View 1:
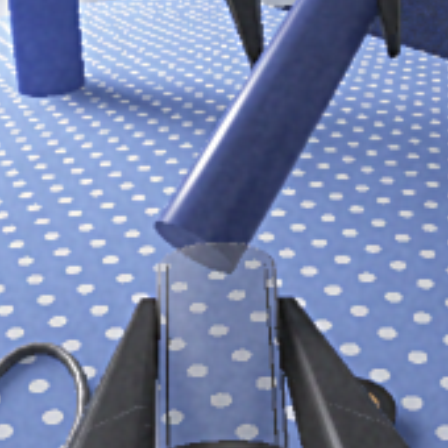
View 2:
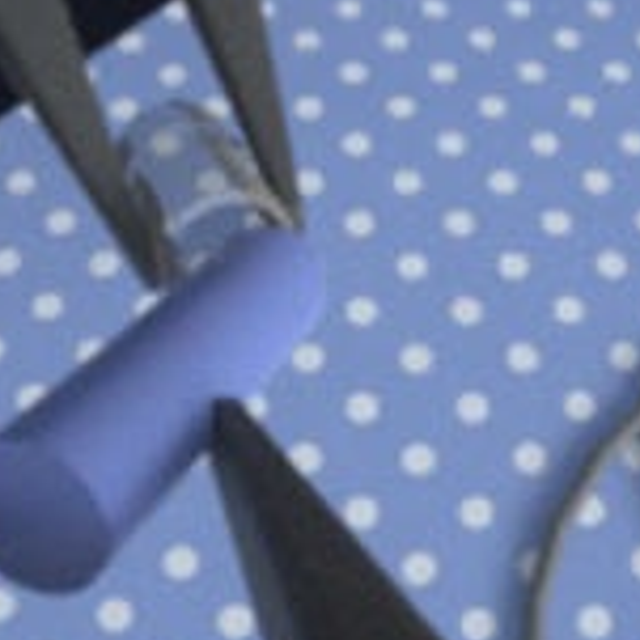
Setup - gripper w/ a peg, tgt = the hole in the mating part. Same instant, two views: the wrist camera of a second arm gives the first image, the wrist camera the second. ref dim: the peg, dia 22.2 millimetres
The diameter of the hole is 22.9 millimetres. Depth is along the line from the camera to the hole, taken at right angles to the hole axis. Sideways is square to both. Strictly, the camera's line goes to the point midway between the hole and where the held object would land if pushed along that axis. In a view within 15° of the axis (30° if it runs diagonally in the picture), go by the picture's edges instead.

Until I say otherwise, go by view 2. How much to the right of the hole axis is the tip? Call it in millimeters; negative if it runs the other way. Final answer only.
4.0
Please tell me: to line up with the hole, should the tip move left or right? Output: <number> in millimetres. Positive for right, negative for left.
-4.0
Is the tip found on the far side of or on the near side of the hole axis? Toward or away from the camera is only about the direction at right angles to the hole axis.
Far side
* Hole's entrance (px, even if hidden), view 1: (216, 268)
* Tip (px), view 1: (193, 248)
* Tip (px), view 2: (270, 282)
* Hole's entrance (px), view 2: (231, 259)
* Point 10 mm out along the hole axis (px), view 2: (243, 279)
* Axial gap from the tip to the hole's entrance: 7.2 mm
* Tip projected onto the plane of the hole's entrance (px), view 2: (261, 267)
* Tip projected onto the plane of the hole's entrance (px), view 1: (193, 275)
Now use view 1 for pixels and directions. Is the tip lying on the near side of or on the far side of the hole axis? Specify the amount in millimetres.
Far side, 3.4 mm
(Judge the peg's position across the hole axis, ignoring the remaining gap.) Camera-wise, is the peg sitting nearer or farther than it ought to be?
farther
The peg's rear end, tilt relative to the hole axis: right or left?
Right
